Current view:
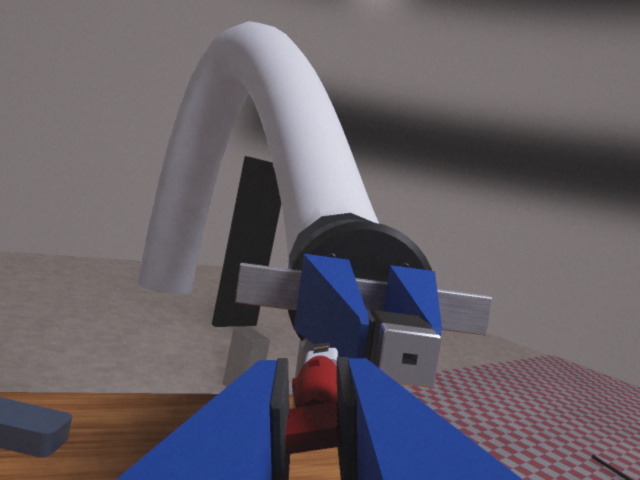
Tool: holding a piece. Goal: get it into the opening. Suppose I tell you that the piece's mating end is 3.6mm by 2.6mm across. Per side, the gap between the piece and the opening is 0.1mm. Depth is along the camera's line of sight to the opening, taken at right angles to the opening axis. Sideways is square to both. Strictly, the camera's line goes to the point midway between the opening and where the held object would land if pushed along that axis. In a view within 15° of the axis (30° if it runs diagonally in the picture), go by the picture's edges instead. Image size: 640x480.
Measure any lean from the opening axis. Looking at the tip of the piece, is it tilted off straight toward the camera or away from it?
Away
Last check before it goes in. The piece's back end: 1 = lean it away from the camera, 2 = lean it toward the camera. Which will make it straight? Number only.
1
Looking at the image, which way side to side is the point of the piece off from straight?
Right
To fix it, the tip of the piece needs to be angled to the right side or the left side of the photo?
It needs to be angled to the left side.
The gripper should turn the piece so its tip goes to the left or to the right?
So the tip goes to the left.
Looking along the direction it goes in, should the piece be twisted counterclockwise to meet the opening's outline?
No.
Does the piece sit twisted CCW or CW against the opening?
It sits twisted 17° CCW.
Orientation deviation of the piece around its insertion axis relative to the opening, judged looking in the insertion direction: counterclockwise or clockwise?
counterclockwise
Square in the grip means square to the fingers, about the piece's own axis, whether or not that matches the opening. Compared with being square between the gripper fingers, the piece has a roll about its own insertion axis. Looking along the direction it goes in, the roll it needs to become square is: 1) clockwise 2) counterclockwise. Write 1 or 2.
1
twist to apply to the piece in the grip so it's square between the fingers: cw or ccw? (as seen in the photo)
cw
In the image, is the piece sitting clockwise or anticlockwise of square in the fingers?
anticlockwise
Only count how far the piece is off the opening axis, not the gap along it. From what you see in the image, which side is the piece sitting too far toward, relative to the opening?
The left
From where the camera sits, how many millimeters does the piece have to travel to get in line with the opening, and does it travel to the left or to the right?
19 mm, to the right
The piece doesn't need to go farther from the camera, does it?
Yes, it does.
